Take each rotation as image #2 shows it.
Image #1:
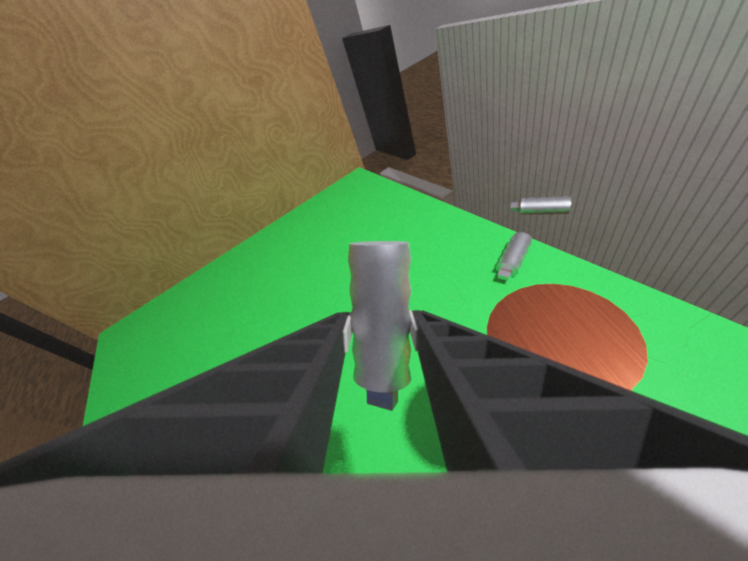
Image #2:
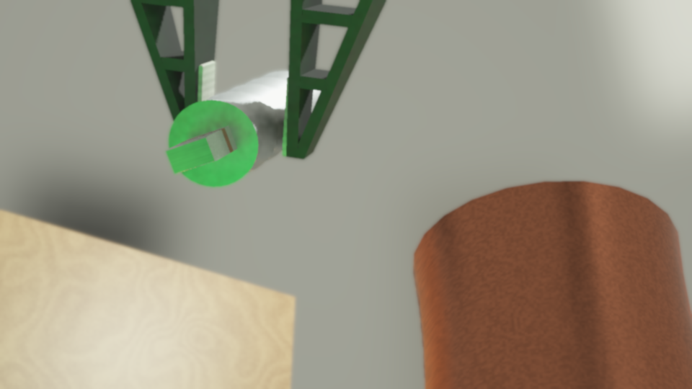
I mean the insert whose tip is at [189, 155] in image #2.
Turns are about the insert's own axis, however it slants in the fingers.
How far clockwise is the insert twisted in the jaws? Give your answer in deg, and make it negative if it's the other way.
-26
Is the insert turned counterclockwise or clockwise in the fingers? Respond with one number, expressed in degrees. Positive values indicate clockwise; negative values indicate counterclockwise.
-26
